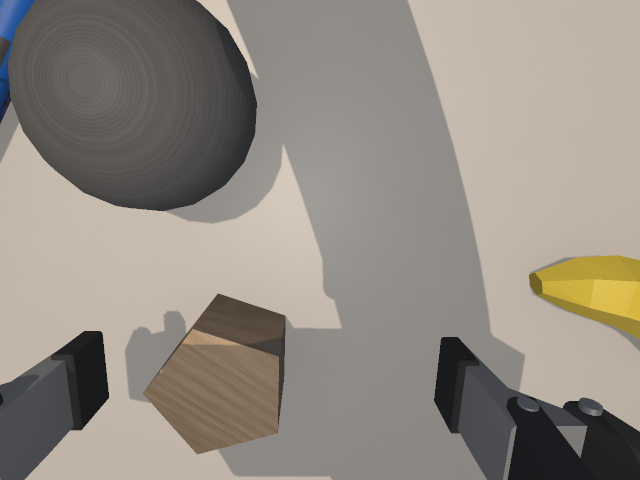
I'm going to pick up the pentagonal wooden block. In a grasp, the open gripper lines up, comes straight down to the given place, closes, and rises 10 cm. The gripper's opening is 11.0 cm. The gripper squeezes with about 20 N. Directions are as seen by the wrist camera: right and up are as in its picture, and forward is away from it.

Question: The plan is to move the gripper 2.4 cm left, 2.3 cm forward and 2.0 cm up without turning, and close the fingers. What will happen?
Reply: It slips out as the fingers close.

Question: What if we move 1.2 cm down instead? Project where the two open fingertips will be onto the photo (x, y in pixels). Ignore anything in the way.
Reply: [106, 402] and [436, 406]

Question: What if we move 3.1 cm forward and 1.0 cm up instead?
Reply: [151, 314] and [413, 319]
